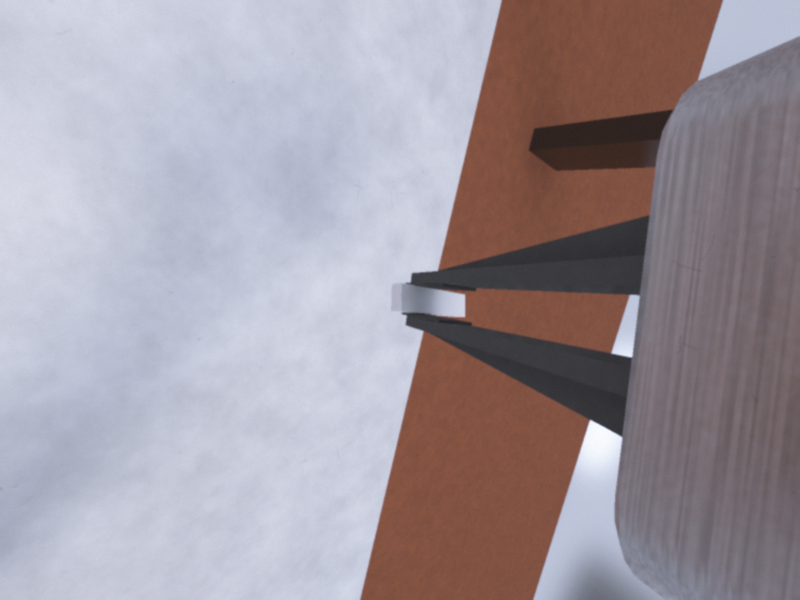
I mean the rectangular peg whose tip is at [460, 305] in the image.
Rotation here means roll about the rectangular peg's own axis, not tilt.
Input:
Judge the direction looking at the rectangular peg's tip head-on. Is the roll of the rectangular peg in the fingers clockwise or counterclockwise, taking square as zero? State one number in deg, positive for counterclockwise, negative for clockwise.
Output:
-7
